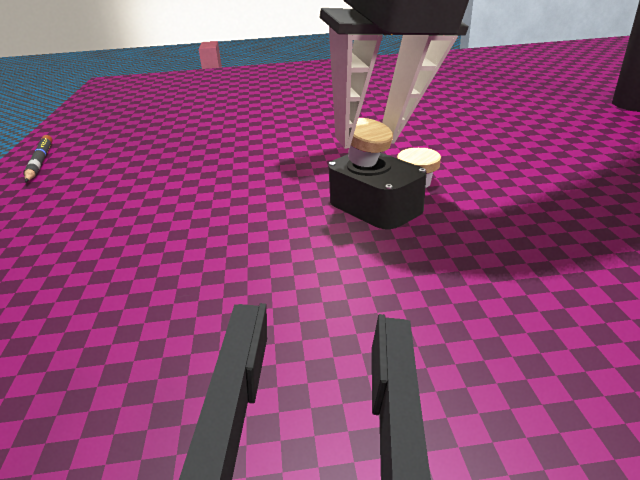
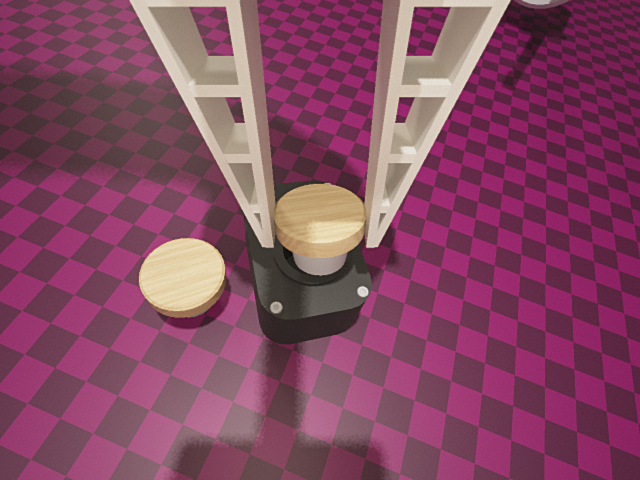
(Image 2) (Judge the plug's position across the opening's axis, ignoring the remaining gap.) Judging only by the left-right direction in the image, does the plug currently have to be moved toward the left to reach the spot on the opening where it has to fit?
Yes

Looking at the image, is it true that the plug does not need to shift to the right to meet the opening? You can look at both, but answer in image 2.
Yes

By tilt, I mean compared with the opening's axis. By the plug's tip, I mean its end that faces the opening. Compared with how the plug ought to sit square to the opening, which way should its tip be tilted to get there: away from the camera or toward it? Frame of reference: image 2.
Away from the camera

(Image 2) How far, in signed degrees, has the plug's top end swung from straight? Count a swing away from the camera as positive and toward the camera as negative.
+12.3°

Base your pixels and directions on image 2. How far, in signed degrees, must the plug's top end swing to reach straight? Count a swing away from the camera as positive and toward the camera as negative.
-12.3°

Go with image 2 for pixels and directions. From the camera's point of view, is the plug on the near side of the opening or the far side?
The near side.

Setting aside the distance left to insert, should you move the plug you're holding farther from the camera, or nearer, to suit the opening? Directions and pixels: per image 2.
Farther

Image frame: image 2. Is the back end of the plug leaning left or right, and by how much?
Left, 9.6°

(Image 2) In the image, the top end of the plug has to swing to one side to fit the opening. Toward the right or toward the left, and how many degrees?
Toward the right, 9.6°
